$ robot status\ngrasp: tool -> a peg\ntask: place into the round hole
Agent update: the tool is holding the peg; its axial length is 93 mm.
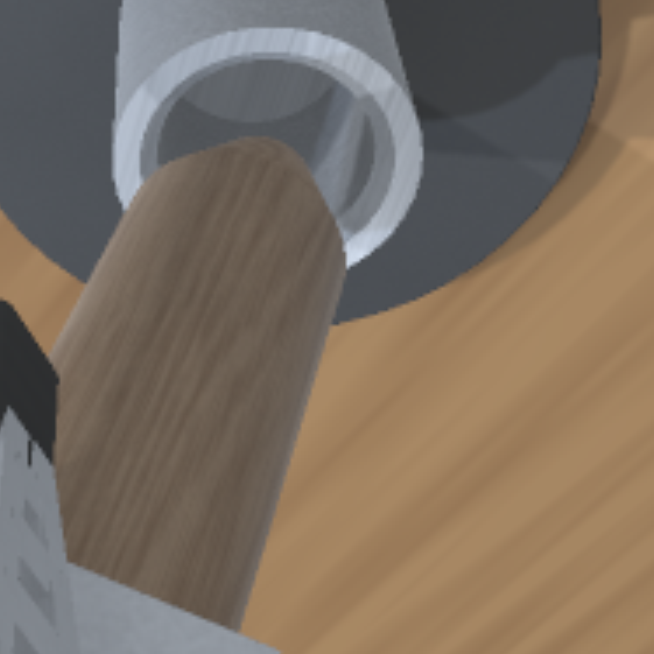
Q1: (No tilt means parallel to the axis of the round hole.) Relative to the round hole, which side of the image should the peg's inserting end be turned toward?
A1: Left
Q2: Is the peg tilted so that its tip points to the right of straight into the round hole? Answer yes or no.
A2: yes
